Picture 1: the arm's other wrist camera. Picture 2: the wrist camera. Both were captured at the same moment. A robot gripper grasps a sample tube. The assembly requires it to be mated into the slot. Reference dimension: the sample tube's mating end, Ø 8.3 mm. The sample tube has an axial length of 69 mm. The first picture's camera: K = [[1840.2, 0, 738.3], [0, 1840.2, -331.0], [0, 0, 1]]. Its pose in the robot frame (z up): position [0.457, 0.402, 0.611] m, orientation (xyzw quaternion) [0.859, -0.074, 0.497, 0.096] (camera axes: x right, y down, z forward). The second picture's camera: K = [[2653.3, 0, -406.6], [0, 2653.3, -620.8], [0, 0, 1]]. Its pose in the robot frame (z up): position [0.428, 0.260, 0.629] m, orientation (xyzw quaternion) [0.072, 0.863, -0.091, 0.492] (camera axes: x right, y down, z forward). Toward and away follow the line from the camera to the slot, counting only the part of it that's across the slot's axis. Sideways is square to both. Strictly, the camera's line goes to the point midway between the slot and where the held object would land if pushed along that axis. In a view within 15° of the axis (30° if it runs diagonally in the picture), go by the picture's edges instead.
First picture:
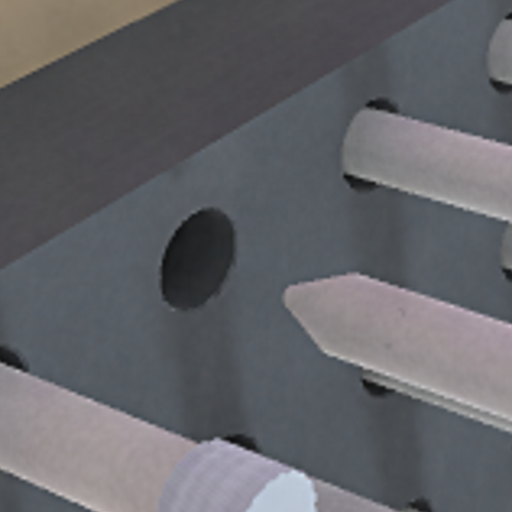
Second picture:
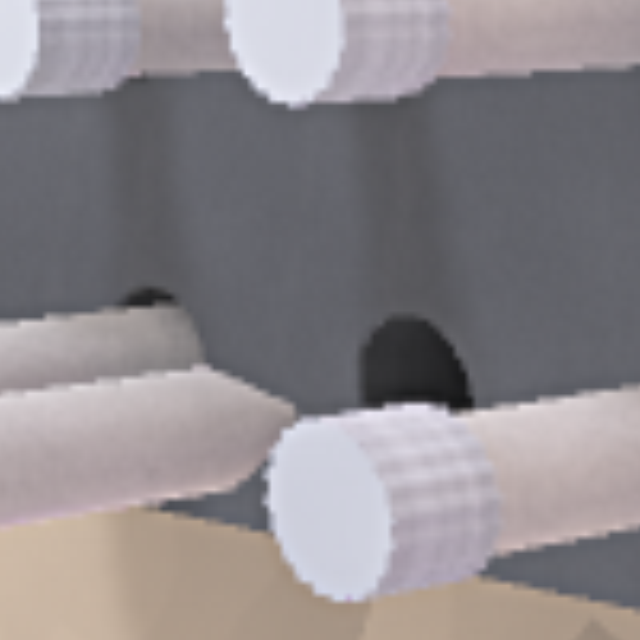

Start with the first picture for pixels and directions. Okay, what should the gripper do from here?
It's lined up and straight, so guide it straight in.
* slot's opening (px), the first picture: [200, 259]
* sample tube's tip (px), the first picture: [290, 295]
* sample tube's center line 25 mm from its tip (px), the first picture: [477, 360]
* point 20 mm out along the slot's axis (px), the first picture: [337, 306]
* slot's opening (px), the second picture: [412, 392]
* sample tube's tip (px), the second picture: [287, 417]
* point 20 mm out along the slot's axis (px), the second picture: [220, 421]
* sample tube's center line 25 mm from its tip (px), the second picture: [25, 457]
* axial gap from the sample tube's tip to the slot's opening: 14 mm
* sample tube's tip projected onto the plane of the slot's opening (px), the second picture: [422, 397]
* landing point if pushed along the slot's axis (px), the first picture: [193, 262]
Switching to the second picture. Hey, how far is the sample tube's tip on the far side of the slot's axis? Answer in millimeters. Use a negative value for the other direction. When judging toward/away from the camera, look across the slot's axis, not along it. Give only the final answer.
-1
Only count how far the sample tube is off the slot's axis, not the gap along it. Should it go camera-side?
No.
